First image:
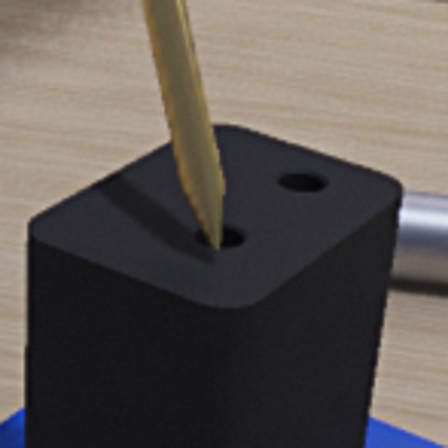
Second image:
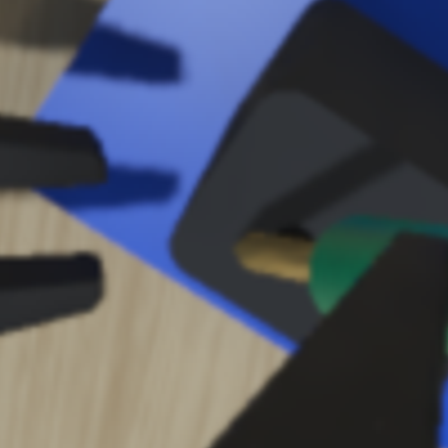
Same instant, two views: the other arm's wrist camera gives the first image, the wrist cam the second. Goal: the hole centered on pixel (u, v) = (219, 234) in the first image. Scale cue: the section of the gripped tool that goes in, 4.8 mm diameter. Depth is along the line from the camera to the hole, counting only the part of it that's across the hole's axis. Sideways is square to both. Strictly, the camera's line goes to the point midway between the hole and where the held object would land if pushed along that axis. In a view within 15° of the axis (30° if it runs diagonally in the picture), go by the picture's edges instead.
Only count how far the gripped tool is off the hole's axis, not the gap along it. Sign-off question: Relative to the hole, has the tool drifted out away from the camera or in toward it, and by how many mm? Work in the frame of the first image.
In toward the camera, 7.5 mm
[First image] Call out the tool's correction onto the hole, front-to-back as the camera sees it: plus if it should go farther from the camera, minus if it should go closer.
+7.5 mm
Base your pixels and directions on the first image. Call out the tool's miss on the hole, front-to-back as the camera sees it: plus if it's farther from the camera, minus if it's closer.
-7.5 mm
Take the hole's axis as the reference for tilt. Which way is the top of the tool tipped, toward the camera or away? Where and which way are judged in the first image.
away
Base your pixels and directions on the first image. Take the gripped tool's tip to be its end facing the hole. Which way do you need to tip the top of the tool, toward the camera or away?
toward
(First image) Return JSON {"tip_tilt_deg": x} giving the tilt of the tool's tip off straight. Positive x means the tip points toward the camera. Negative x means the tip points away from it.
{"tip_tilt_deg": 29}
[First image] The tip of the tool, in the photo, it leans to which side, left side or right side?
right
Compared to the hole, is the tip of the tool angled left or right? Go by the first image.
Right.
